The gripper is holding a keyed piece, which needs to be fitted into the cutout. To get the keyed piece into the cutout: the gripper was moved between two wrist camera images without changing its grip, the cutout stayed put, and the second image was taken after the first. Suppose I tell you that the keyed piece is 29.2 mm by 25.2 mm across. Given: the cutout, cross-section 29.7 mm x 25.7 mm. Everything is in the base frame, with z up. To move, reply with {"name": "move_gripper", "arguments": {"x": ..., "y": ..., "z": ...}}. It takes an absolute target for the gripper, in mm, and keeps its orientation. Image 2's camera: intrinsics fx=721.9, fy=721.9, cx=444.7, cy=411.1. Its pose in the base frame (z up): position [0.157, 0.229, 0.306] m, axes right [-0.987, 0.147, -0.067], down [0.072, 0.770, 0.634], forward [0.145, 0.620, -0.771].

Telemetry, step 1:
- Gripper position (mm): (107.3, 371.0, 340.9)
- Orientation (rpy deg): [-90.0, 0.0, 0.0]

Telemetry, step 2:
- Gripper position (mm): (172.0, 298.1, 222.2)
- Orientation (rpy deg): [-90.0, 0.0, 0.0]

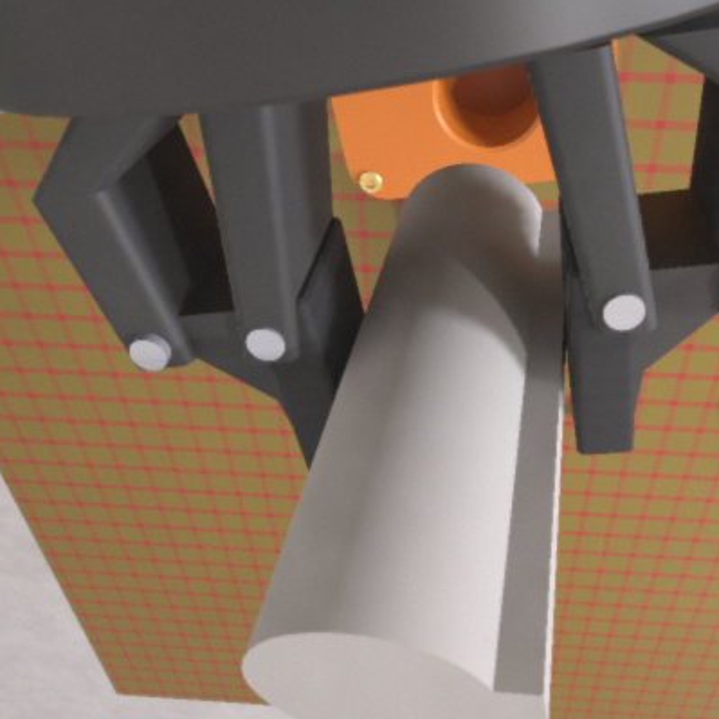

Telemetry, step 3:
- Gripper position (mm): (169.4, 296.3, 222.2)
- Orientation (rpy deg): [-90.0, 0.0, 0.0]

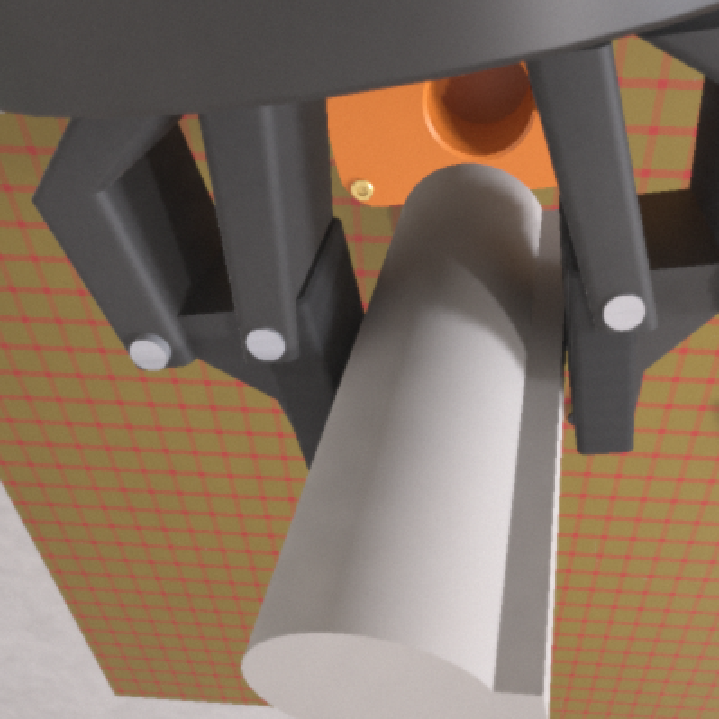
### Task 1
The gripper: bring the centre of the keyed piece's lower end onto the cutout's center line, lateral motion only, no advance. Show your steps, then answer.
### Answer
Now at (169.4, 296.3, 222.2)
Move by (0.5, -1.9, 0.0)
x: 169.4 + 0.5 = 169.9
y: 296.3 - 1.9 = 294.4
z: 222.2 + 0.0 = 222.2
So: {"name": "move_gripper", "arguments": {"x": 169.9, "y": 294.4, "z": 222.2}}

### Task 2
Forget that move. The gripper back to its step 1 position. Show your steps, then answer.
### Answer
Now at (169.4, 296.3, 222.2)
Move by (-62.1, 74.7, 118.7)
x: 169.4 - 62.1 = 107.3
y: 296.3 + 74.7 = 371.0
z: 222.2 + 118.7 = 340.9
So: {"name": "move_gripper", "arguments": {"x": 107.3, "y": 371.0, "z": 340.9}}
